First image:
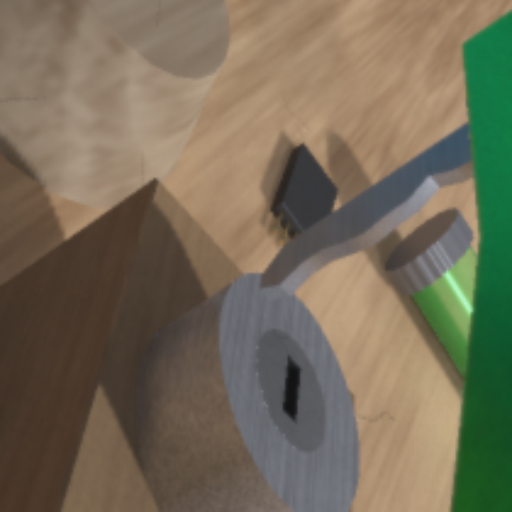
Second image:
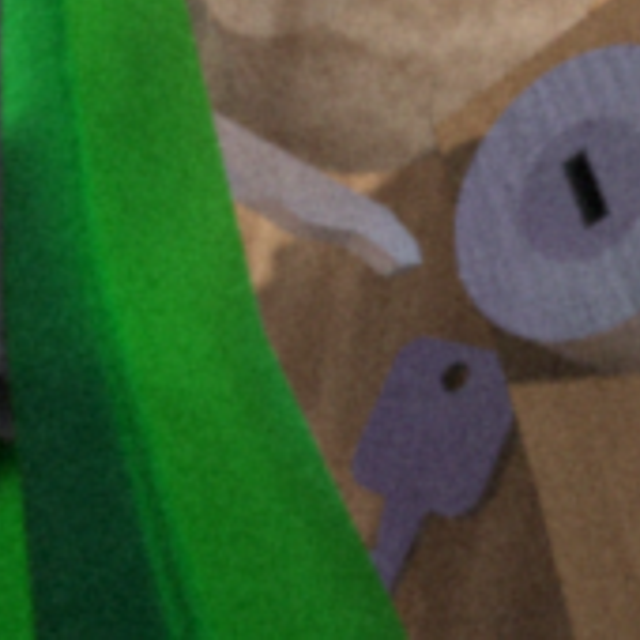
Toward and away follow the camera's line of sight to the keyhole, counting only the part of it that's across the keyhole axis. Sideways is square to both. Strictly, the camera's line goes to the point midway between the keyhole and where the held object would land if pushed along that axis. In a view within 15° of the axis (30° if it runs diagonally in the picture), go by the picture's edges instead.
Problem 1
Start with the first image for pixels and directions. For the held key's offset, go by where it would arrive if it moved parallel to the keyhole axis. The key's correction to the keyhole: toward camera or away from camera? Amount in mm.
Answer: Away from camera, 8.5 mm.
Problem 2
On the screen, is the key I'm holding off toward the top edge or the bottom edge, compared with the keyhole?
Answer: top
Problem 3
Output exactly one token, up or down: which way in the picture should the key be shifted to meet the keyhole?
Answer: down
